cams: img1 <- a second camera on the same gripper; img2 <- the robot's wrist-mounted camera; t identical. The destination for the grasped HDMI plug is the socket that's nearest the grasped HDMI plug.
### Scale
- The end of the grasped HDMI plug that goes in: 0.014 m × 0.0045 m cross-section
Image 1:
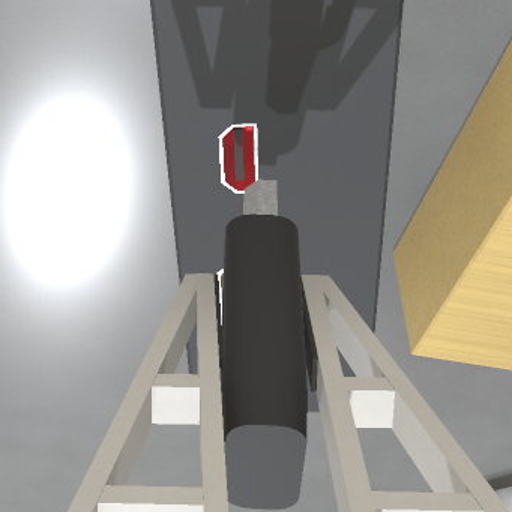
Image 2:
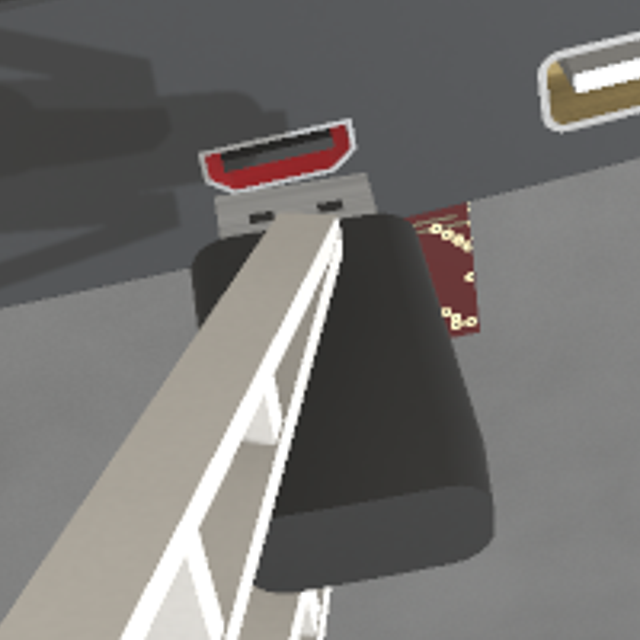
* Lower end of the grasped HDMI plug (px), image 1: (258, 211)
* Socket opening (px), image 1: (238, 159)
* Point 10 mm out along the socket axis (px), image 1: (241, 208)
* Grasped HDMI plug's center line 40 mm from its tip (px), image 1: (263, 466)
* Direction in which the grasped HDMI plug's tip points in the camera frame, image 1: [0.08, -0.61, 0.79]
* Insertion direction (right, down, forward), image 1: [0.05, -0.63, 0.77]
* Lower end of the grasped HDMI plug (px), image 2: (292, 202)
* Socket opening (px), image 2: (279, 159)
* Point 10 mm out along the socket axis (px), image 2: (295, 219)
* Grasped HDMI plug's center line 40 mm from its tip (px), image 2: (368, 538)
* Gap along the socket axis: 10.6 mm
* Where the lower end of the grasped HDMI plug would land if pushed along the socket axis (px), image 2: (276, 138)
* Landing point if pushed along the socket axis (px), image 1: (255, 159)
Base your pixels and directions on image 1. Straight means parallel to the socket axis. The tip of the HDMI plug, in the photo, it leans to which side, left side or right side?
right
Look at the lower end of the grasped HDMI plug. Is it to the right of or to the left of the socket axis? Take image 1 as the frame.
Right
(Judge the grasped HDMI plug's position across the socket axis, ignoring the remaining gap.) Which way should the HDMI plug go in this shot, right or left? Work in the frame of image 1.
It should go left.
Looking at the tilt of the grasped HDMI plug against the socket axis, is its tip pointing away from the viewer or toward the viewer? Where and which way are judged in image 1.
Away
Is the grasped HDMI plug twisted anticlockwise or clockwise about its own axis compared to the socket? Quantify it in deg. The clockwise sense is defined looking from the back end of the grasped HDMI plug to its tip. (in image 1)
Clockwise, 4°
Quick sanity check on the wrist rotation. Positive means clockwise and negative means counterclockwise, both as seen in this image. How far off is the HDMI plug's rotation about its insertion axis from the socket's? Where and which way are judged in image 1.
4°
